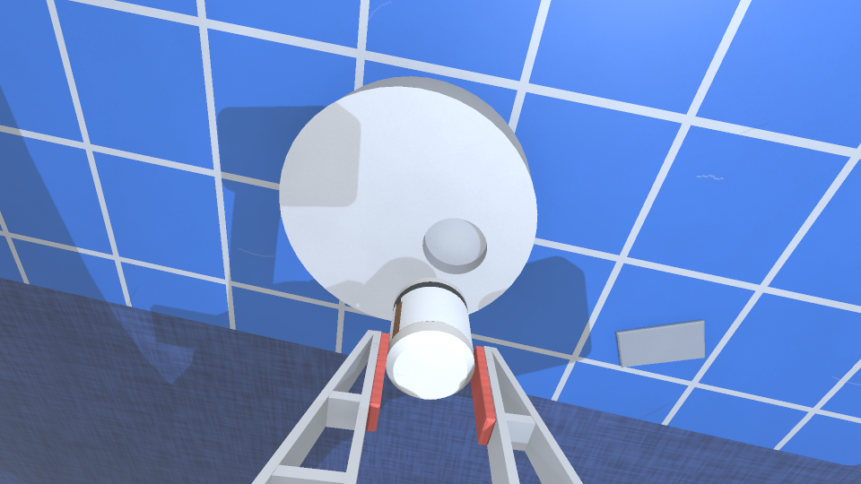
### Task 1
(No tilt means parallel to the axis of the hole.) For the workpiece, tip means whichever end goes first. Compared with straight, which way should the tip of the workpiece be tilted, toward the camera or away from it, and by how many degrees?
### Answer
Toward the camera, 4.6°
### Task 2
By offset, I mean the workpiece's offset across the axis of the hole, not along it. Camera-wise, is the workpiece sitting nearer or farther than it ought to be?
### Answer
farther
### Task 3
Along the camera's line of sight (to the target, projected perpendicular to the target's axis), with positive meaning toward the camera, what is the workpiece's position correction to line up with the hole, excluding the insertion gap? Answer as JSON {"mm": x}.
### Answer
{"mm": 4.6}
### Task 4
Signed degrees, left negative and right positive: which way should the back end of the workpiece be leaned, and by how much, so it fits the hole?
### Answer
-6.8°
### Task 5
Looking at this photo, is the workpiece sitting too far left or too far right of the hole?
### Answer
It's sitting too far left.
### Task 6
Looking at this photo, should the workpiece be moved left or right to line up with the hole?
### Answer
It should be moved right.
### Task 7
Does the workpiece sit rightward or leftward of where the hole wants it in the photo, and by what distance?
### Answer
Leftward, 4.5 mm
